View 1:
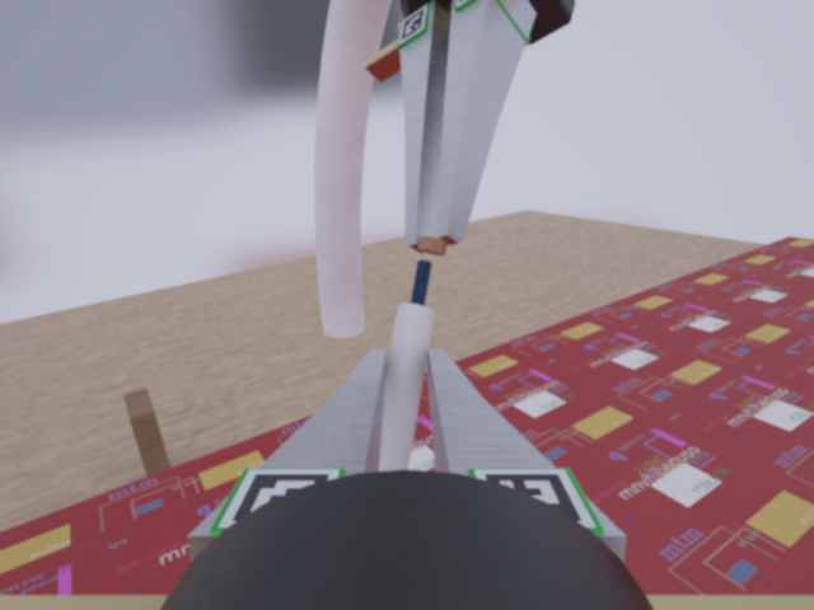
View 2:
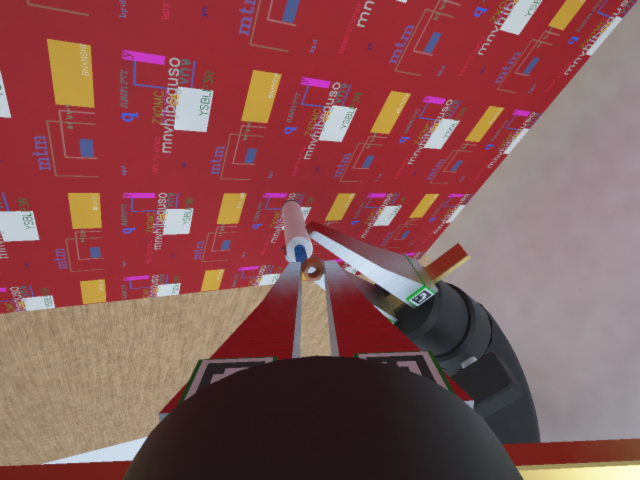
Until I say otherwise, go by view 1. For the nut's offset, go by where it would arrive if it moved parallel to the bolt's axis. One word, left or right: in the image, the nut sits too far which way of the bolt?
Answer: right
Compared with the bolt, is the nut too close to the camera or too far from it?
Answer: Too close
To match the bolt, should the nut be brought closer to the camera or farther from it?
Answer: Farther
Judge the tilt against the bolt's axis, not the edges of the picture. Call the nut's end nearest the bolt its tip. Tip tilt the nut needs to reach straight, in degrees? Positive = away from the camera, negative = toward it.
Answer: -14°
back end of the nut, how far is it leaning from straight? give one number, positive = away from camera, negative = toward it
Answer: -14°
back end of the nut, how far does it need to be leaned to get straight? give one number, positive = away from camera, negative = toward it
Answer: +14°
